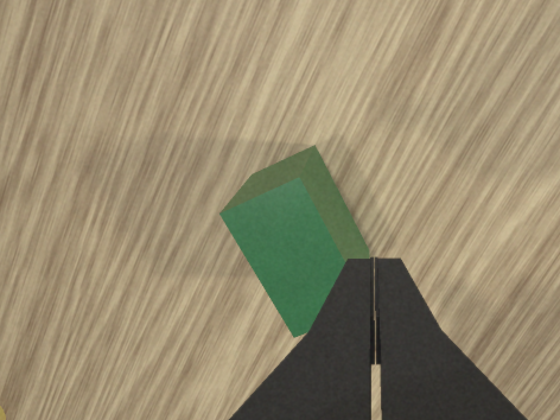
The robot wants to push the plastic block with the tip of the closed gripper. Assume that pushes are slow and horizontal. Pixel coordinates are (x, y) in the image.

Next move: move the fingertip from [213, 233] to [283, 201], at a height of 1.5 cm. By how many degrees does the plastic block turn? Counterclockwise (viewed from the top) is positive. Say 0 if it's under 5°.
-34

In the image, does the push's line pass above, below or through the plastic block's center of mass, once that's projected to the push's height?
Above it

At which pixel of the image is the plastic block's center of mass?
[305, 234]
